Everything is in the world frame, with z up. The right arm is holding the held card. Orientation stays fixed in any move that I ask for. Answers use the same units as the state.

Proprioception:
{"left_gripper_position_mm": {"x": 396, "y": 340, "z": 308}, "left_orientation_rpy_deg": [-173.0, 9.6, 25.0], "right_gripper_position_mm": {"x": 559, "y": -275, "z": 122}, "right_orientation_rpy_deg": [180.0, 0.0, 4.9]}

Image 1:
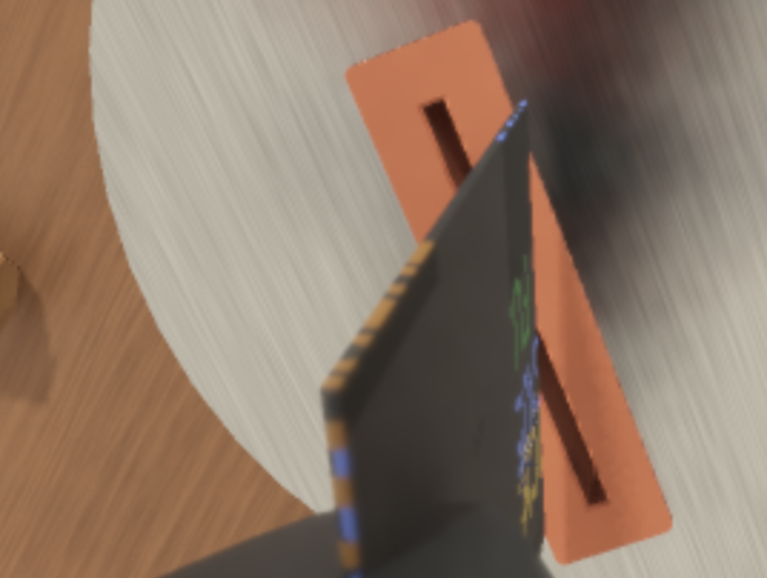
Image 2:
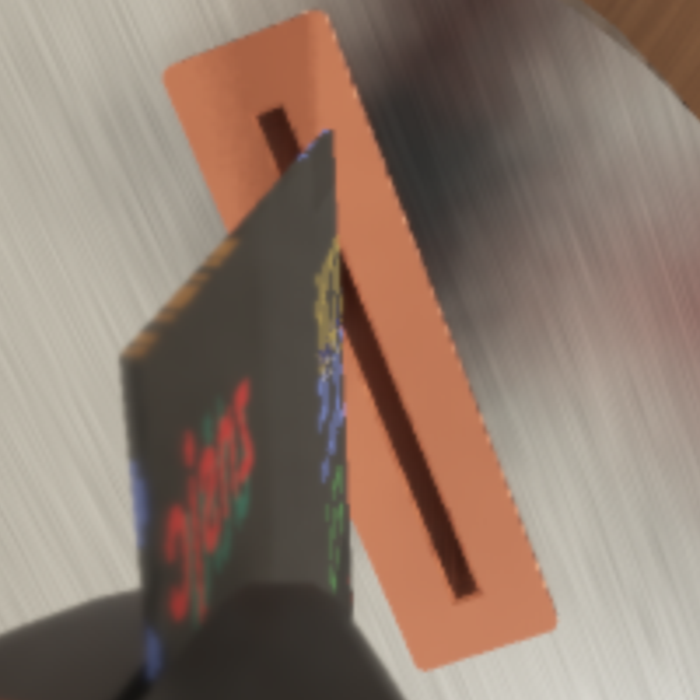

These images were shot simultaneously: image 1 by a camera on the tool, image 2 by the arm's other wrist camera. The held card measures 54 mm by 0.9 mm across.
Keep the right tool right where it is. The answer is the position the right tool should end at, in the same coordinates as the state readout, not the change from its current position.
{"x": 559, "y": -275, "z": 122}
